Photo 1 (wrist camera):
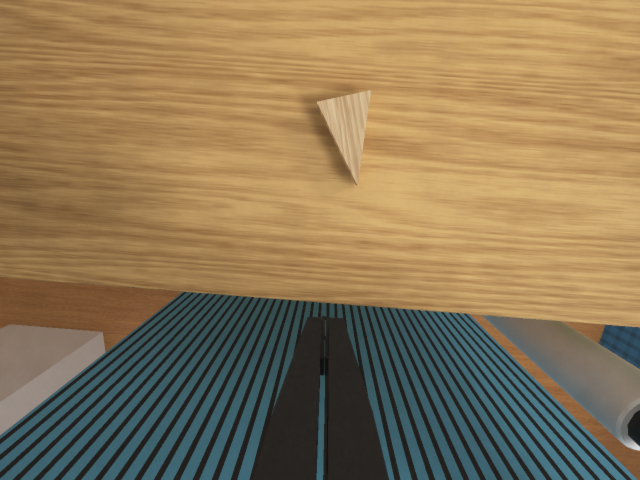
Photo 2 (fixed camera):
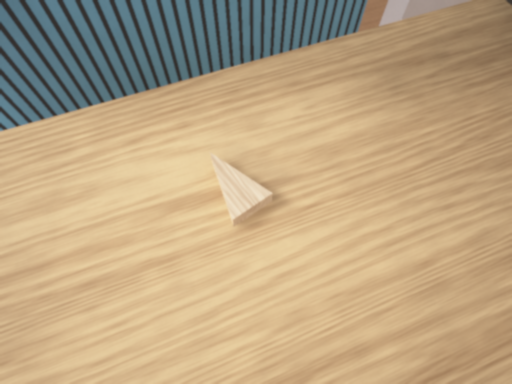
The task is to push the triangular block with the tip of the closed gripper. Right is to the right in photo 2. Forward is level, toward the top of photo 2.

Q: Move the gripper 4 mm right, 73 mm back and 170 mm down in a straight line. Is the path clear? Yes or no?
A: No
